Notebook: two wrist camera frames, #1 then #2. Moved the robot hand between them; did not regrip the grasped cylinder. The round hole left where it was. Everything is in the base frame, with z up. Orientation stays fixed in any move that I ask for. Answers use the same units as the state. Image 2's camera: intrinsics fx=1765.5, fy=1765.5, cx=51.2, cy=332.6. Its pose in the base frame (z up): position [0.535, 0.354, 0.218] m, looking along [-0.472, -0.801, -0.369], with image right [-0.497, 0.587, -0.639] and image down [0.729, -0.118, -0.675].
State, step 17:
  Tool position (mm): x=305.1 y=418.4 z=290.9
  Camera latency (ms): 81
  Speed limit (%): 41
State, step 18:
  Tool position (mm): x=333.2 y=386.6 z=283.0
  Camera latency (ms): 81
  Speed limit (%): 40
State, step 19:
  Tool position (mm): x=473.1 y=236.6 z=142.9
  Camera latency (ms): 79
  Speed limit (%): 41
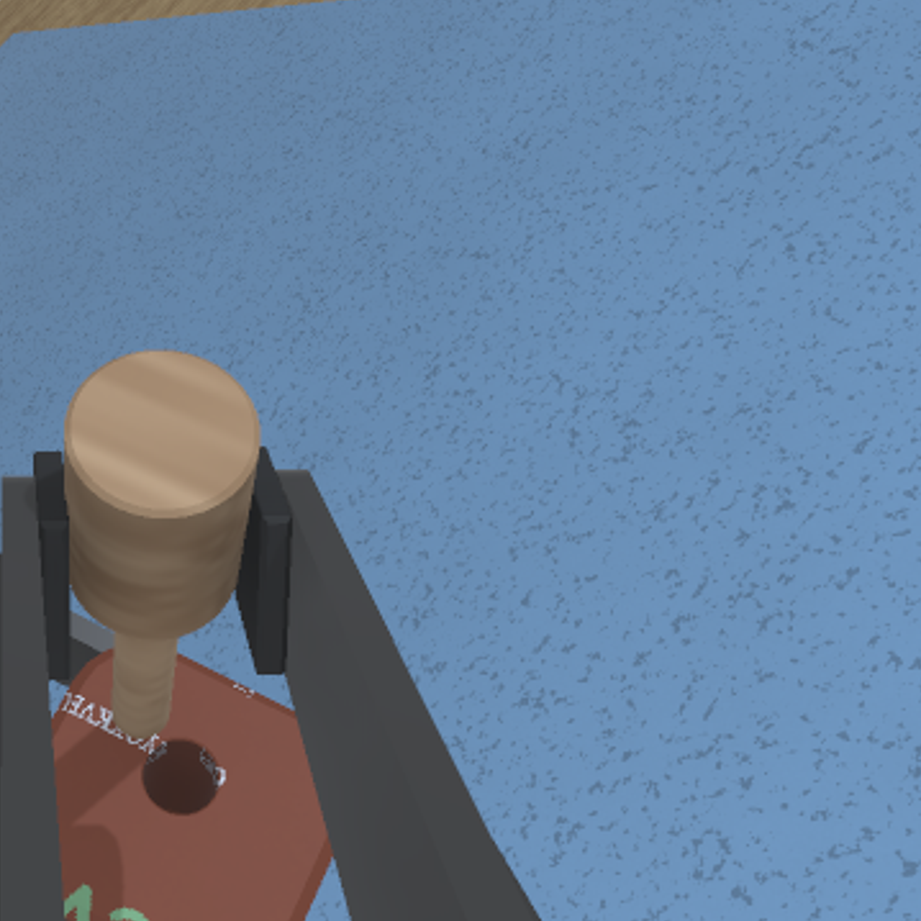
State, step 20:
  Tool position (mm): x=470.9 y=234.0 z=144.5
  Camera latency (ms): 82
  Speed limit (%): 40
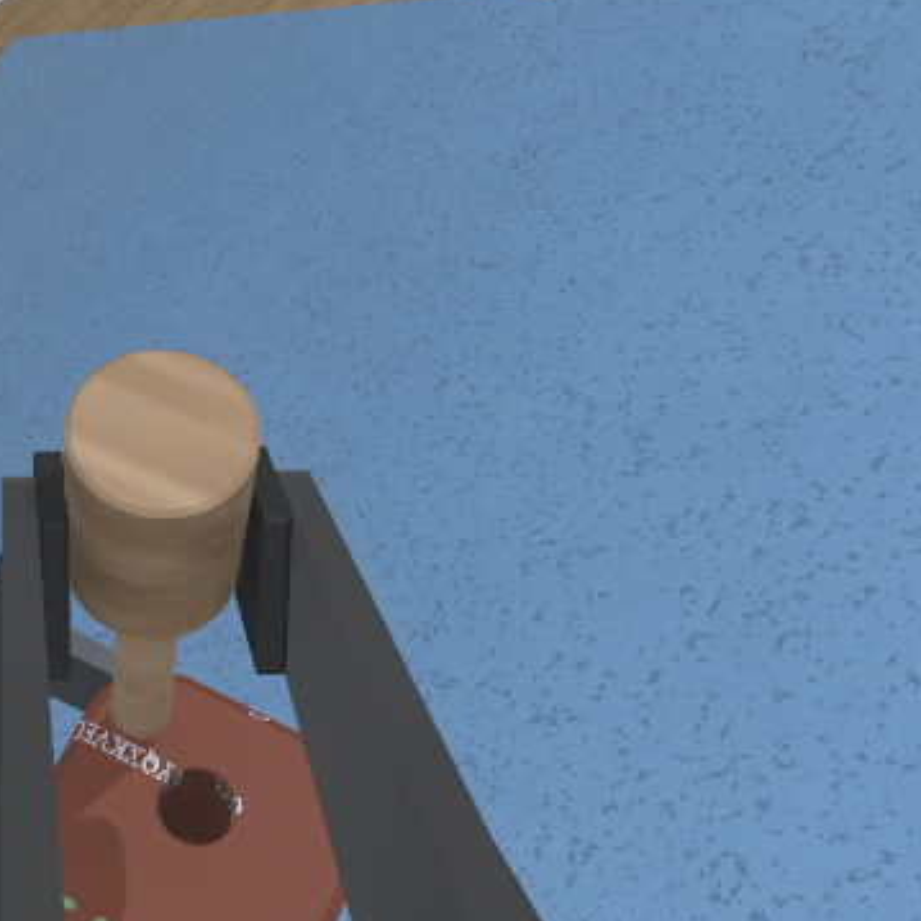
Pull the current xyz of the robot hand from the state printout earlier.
x=470.9 y=234.0 z=144.5
